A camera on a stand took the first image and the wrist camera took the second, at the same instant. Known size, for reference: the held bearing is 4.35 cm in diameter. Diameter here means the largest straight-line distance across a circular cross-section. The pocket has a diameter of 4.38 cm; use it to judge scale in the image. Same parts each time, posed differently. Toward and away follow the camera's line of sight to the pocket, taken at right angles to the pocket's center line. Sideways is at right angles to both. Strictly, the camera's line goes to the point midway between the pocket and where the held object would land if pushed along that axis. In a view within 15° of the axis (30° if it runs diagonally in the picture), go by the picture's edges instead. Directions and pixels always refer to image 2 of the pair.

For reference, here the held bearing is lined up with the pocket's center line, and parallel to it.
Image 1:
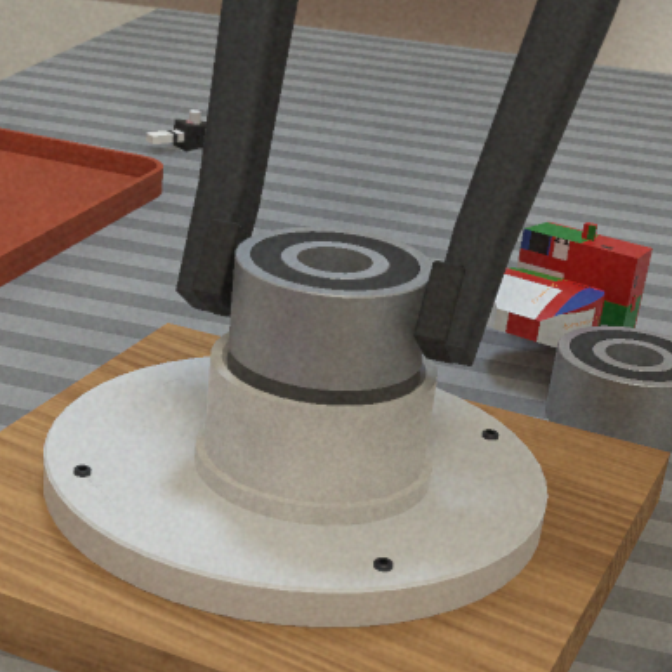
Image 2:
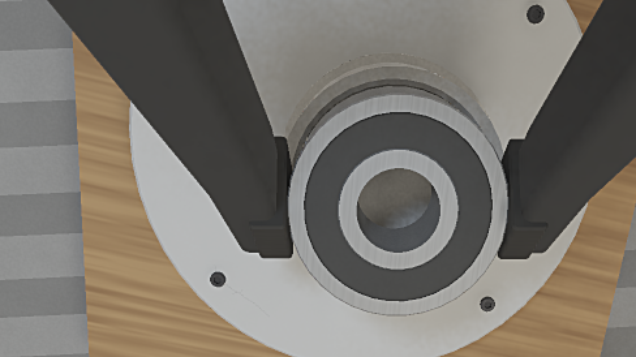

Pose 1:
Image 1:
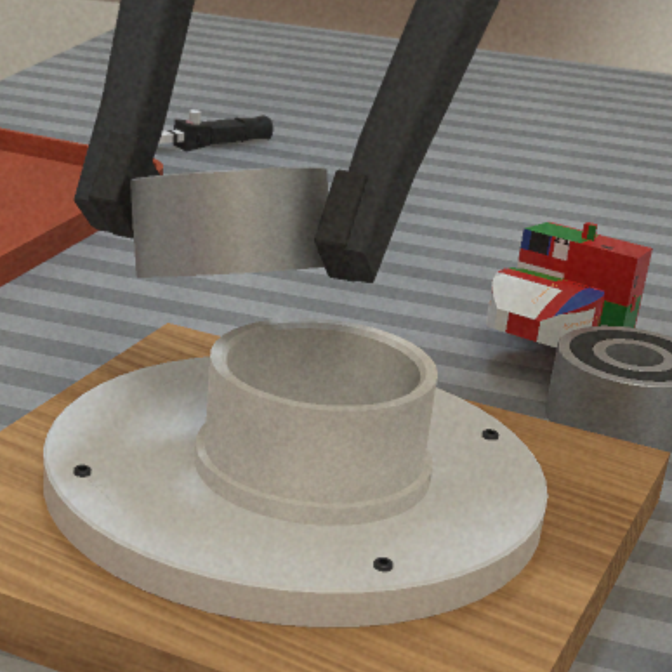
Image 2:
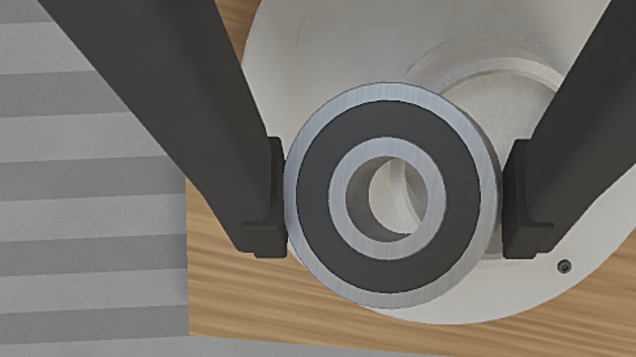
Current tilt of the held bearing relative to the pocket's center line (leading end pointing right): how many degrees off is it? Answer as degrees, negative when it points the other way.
6.6
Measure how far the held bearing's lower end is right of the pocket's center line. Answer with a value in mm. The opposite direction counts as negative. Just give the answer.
-21.4
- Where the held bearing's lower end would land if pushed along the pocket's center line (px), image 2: (401, 173)
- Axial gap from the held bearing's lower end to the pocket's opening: 17.1 mm

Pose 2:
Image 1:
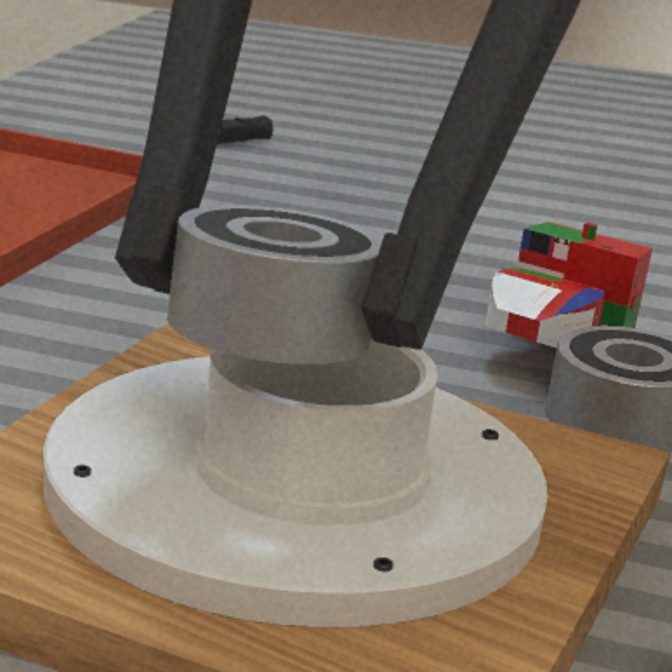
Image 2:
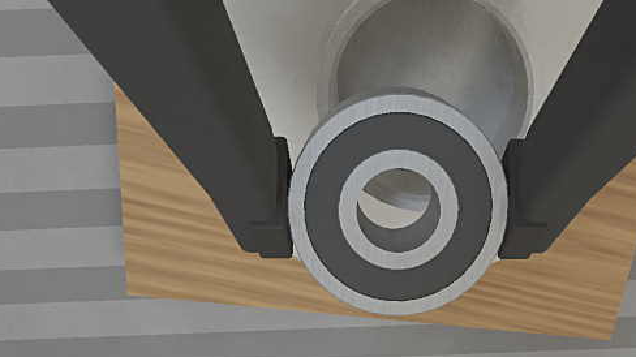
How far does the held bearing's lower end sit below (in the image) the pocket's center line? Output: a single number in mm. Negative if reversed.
16.9
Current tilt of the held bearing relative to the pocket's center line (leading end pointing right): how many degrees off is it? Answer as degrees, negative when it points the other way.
-1.4
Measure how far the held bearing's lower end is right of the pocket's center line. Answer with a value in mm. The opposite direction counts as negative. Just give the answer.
-8.4
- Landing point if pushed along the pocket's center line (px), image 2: (393, 176)
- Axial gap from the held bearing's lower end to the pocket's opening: 12.2 mm
